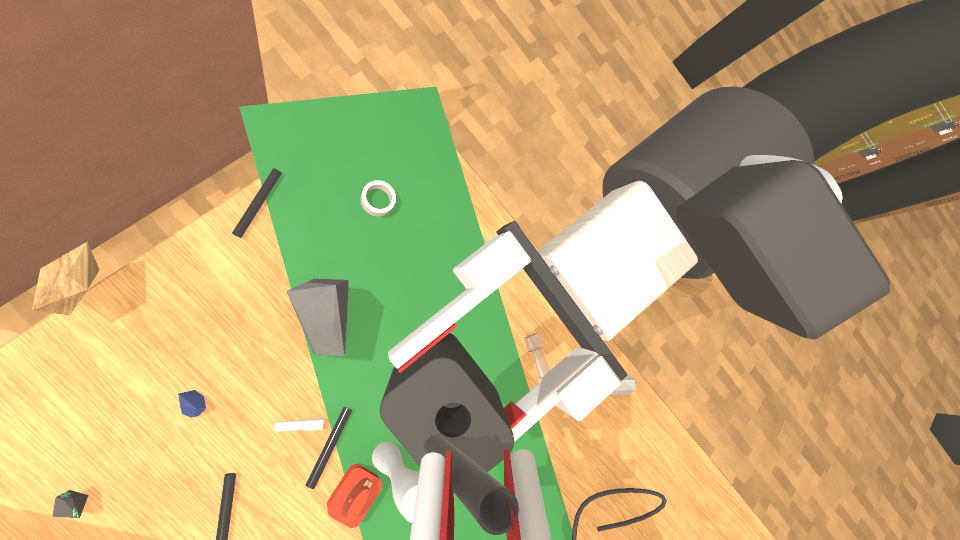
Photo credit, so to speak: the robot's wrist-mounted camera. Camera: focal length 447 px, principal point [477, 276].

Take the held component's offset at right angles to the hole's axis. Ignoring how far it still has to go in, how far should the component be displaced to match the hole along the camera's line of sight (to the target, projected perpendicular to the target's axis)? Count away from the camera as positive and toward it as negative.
-7 mm

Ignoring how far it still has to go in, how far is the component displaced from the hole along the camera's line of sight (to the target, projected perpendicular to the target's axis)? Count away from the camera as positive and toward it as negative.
+7 mm

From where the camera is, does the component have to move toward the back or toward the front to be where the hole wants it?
front

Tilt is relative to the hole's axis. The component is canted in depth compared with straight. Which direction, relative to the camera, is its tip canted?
Away from the camera

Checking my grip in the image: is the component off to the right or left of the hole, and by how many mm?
Left, 7 mm

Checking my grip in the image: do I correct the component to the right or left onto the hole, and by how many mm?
Right, 7 mm

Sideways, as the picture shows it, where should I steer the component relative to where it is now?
Further right

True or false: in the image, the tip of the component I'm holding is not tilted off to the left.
False
